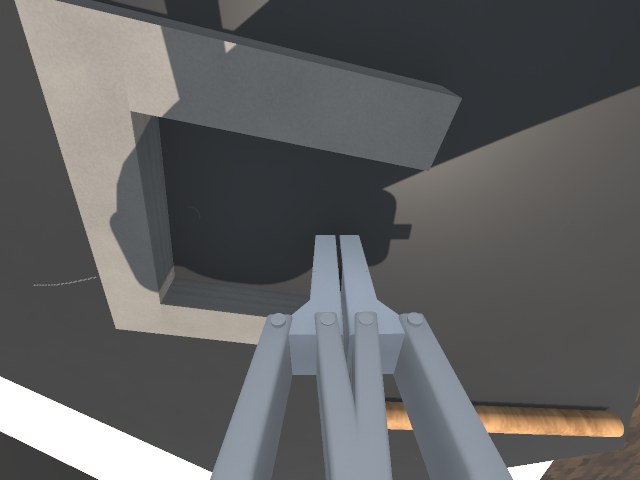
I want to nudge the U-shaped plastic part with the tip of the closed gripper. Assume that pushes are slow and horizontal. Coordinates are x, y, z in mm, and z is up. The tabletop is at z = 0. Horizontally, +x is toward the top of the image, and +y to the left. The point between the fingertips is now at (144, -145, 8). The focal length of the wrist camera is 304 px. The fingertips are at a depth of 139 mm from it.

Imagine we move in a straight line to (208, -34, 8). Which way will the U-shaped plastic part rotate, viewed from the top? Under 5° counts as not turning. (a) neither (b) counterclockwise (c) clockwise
b

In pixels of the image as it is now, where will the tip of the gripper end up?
(3, 106)

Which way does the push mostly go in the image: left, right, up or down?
left

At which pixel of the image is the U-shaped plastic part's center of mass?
(216, 225)

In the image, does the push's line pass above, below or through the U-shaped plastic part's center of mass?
Above it

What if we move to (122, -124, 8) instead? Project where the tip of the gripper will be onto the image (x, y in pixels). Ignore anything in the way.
(292, 288)
